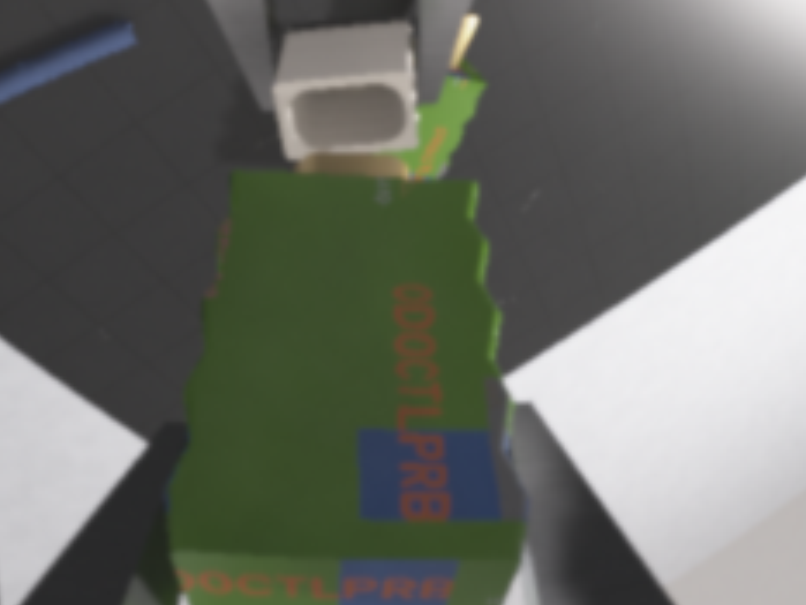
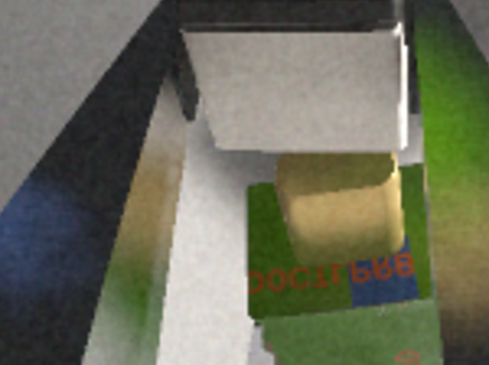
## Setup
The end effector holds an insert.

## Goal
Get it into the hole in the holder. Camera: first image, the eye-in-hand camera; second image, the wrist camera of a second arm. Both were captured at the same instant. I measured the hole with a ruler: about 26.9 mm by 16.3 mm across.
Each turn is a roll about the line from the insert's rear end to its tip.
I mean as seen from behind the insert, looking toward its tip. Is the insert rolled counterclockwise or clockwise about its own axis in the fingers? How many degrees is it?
clockwise, 9°
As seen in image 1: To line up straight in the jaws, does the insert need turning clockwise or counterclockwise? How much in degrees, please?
counterclockwise, 9°
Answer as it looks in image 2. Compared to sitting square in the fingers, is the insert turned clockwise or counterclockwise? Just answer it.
counterclockwise
